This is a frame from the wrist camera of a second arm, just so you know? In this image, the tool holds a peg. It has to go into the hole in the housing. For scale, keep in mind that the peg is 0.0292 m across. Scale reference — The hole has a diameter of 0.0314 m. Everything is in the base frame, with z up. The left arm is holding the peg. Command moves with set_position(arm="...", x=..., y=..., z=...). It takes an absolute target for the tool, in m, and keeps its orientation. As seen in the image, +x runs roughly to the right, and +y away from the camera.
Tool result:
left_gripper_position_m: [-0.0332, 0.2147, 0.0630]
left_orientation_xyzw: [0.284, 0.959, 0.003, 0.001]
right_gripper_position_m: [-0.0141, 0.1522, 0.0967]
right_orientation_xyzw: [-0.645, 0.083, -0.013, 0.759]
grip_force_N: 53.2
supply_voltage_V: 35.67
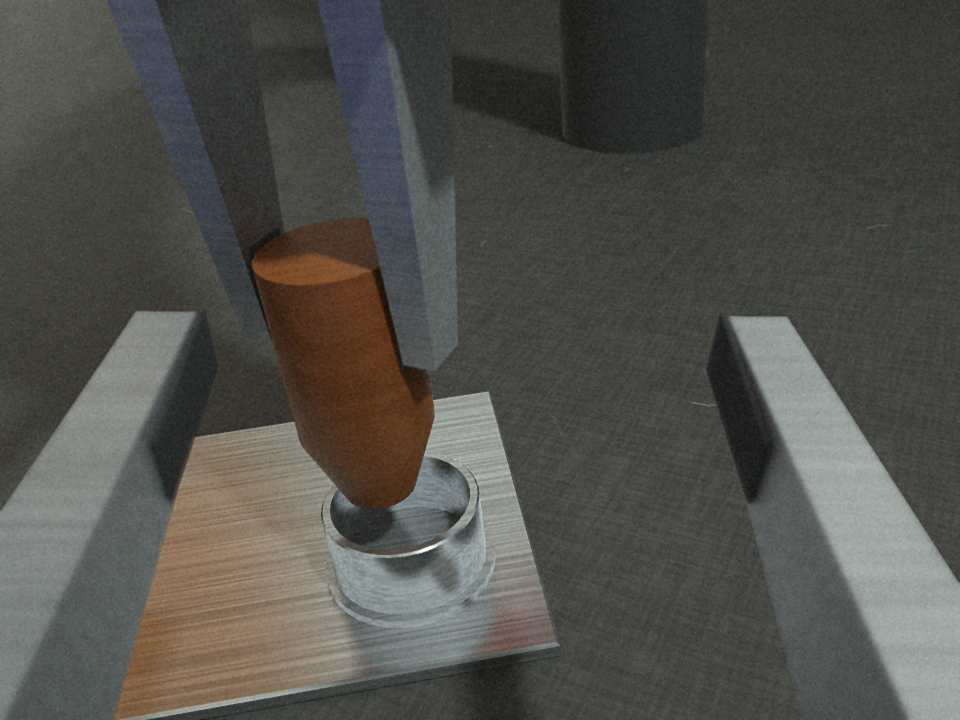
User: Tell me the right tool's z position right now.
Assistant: 0.0967
